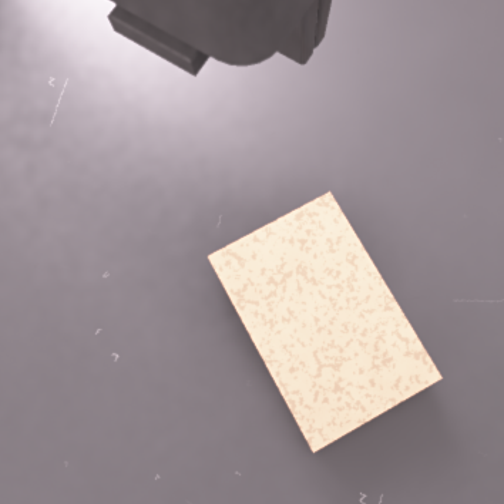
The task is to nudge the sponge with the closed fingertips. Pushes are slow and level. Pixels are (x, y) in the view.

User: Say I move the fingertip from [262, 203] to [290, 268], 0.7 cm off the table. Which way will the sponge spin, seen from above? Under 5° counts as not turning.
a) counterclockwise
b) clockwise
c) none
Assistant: c
